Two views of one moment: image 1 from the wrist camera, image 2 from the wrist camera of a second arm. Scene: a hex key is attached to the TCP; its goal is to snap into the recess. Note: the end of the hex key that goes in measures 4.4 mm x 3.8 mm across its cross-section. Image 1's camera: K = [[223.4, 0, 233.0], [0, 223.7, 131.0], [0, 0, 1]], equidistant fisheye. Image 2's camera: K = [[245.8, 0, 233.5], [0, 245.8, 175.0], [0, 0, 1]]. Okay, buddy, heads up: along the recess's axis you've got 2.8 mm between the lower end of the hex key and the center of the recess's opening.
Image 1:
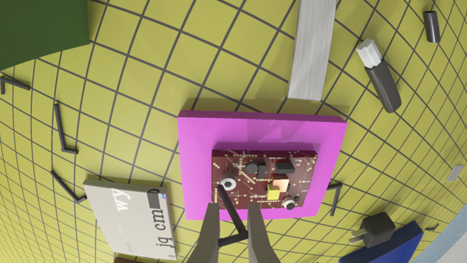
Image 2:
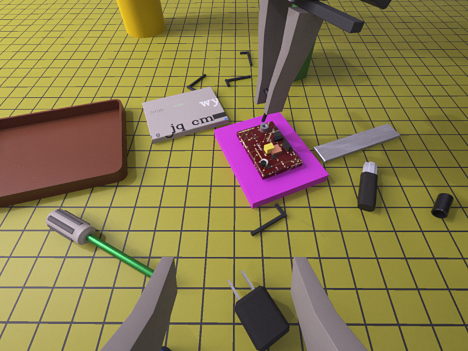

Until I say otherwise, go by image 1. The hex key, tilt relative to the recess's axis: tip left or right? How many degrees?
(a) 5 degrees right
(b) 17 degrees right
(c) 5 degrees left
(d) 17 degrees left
d
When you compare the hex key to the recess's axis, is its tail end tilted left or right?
right
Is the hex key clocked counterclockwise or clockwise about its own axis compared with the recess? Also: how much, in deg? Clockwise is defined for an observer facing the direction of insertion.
Unclear from this view: somewhere between 30 degrees clockwise and 12 degrees counterclockwise. I'd look again from closer, or from another side.
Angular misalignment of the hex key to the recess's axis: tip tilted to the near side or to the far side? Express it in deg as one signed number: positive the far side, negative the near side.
-1
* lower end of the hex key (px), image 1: [219, 186]
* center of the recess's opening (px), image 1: [228, 184]
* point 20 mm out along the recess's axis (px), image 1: [229, 208]
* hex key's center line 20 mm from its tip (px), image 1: [231, 210]
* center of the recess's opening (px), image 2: [264, 125]
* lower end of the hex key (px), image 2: [263, 120]
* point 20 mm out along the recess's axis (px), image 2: [266, 111]
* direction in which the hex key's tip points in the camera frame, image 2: [-0.10, 0.33, 0.94]
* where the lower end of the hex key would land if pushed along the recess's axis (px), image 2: [262, 122]
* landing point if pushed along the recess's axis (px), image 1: [219, 183]
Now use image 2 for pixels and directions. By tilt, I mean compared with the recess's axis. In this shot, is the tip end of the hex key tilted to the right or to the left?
It's tilted to the left.
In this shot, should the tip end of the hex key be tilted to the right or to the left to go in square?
It should be tilted to the right.
